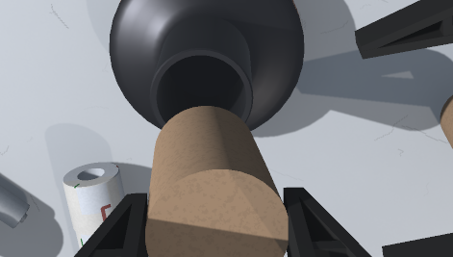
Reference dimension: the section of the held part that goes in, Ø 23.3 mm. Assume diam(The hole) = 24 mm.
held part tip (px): (205, 153)
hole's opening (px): (201, 98)
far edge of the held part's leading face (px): (200, 199)
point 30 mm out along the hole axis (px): (196, 142)
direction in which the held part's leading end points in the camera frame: [-0.07, -0.36, 0.93]
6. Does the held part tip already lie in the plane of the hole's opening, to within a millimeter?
no
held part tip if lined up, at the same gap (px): (194, 164)
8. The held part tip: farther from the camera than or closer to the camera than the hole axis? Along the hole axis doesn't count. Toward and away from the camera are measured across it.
closer
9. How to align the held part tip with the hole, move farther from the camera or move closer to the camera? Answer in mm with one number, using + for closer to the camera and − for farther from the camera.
-2.8
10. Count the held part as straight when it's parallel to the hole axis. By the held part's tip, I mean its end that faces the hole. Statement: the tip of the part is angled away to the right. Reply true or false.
false
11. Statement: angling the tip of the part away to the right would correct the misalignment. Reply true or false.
true
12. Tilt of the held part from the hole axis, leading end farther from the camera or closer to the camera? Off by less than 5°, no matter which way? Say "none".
none
